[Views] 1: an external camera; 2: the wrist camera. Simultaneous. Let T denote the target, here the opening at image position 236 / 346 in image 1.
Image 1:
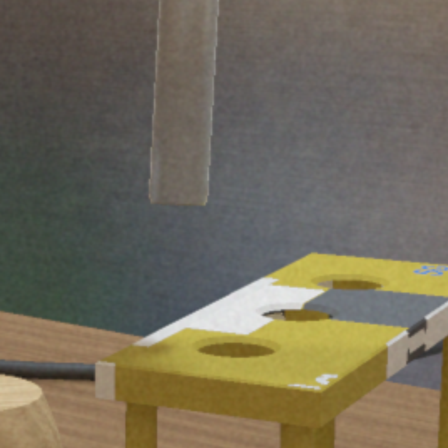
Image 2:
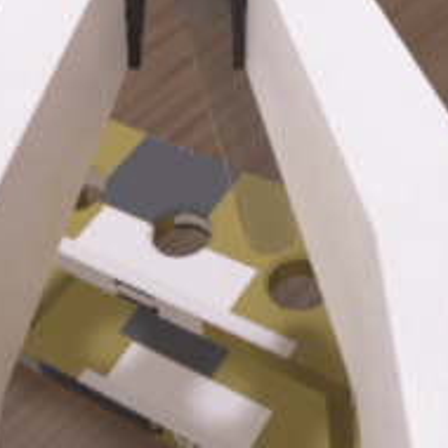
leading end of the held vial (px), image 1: [177, 204]
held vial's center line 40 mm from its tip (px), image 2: [221, 53]
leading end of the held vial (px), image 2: [272, 237]
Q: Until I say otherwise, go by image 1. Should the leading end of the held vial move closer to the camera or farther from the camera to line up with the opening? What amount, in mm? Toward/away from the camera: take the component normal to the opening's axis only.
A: closer, 2.3 mm
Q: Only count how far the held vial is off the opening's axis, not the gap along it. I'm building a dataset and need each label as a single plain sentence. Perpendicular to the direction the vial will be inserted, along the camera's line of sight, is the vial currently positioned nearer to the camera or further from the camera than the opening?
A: It is positioned further from the camera.
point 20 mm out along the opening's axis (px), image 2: [292, 206]
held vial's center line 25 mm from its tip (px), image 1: [186, 44]
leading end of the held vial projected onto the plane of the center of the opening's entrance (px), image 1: [175, 342]
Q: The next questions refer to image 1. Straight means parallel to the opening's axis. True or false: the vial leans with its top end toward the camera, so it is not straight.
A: False
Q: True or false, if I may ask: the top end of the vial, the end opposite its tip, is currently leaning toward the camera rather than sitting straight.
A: False
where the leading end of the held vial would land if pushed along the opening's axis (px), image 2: [281, 322]
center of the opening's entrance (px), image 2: [298, 281]
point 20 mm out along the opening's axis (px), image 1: [239, 223]
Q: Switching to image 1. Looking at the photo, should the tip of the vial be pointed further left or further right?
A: It should be pointed further right.
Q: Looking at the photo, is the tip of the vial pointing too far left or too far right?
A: It's pointing too far left.
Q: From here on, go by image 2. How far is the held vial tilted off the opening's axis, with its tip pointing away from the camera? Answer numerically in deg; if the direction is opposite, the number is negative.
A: -4
